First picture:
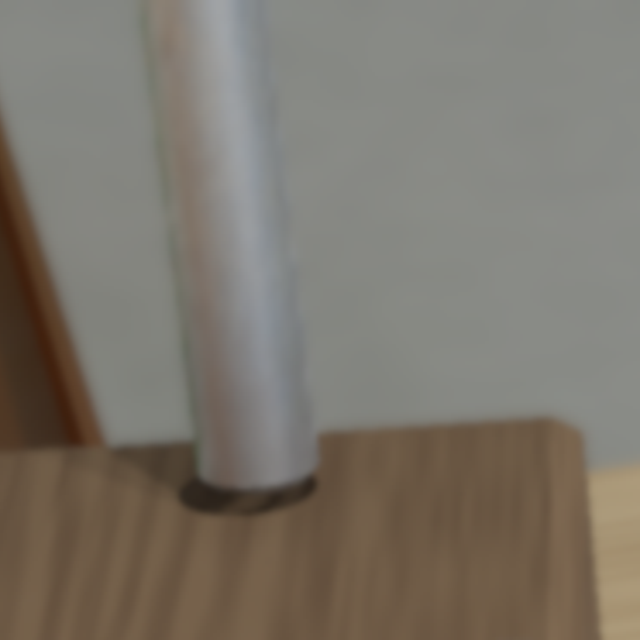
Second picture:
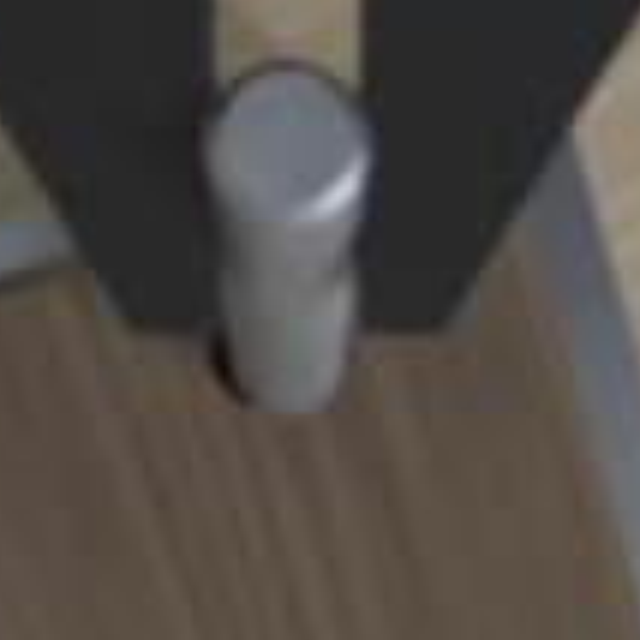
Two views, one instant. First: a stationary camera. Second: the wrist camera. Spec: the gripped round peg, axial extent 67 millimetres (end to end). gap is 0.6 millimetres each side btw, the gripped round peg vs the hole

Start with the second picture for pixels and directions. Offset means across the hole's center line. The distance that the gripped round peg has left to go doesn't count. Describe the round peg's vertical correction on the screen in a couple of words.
Move it up

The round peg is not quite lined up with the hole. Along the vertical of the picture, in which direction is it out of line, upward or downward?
Downward

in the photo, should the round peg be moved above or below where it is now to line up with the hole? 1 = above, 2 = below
1

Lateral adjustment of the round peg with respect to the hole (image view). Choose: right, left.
Left

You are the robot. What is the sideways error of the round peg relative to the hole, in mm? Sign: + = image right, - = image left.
+1 mm

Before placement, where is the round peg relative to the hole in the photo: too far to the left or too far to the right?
It's too far to the right.
